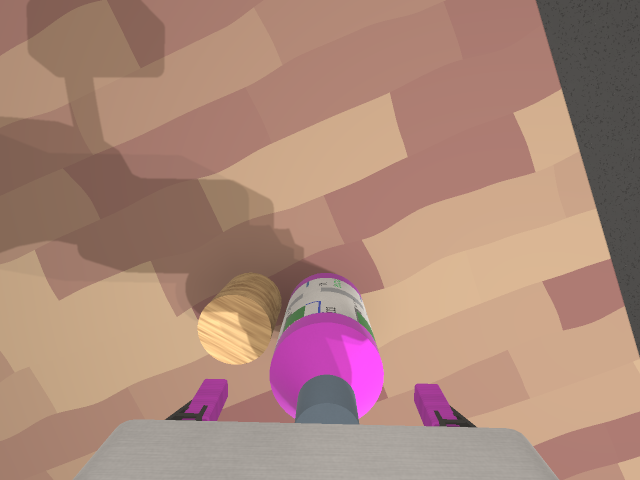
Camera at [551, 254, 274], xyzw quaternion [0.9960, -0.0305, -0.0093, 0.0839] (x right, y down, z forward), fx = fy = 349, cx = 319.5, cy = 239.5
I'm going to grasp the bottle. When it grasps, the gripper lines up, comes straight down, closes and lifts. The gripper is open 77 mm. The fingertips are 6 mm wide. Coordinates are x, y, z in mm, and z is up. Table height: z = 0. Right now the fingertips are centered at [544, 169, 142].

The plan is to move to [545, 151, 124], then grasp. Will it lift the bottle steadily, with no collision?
Yes.

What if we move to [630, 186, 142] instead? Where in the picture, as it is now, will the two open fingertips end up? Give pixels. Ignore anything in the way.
[434, 338] and [628, 342]

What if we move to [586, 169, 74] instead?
[328, 319] and [456, 321]
